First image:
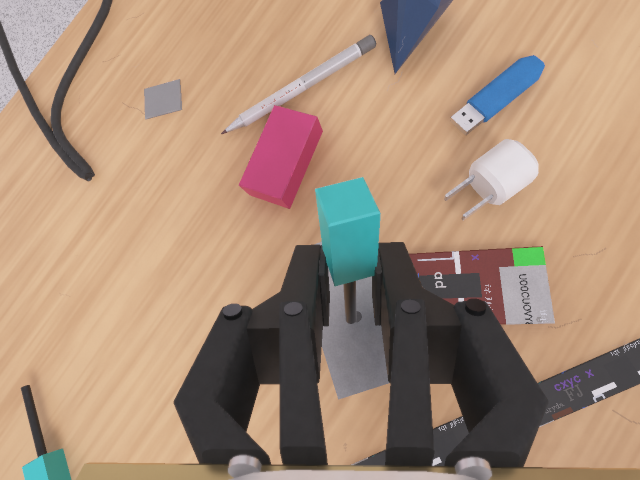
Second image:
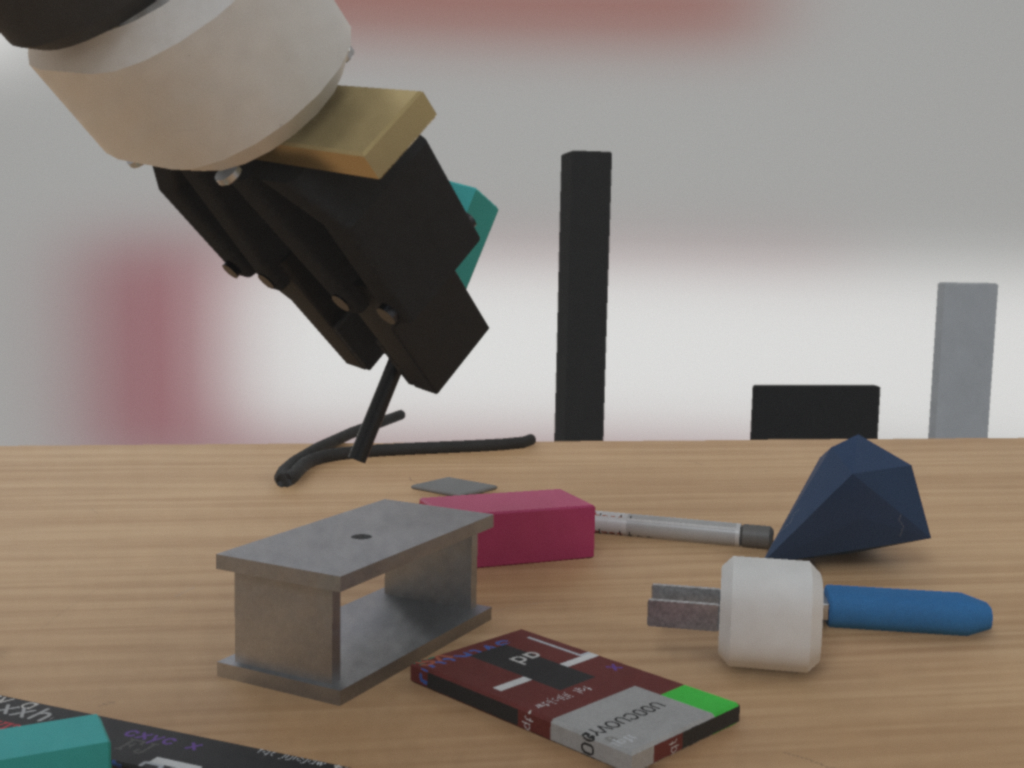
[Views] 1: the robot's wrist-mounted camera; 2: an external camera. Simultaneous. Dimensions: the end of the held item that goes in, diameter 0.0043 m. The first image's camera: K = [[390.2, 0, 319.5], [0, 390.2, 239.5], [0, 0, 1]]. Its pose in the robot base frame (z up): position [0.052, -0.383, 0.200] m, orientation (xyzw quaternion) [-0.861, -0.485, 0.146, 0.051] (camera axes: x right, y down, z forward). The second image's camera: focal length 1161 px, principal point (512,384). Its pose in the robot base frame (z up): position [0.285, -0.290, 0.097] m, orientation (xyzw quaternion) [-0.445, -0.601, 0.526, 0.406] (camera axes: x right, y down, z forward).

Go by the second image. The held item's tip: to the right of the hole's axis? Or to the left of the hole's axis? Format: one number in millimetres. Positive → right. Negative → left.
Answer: -1

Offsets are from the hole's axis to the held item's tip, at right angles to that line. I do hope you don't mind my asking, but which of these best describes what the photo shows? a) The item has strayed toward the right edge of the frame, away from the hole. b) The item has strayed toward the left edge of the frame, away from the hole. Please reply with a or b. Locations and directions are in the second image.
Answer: b

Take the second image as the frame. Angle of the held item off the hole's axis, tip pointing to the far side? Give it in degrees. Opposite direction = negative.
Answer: -9

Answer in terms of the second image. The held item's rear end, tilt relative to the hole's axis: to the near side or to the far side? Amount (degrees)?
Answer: Far side, 9 deg

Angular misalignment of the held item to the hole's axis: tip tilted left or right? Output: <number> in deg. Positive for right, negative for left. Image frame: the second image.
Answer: -22

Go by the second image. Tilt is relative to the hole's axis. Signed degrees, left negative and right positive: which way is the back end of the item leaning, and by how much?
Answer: +22°
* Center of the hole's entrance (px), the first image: (356,316)
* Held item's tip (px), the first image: (350,318)
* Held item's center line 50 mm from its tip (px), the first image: (348,243)
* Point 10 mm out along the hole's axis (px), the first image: (353,315)
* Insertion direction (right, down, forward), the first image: [0.20, 0.23, 0.95]
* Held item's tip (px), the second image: (356,460)
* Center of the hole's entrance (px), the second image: (361,536)
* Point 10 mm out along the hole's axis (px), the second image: (361,495)
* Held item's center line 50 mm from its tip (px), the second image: (436,264)
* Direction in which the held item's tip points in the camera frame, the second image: [-0.37, 0.93, -0.08]
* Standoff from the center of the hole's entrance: 19 mm
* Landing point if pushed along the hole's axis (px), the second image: (356,537)
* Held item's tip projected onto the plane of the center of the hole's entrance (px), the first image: (356,320)
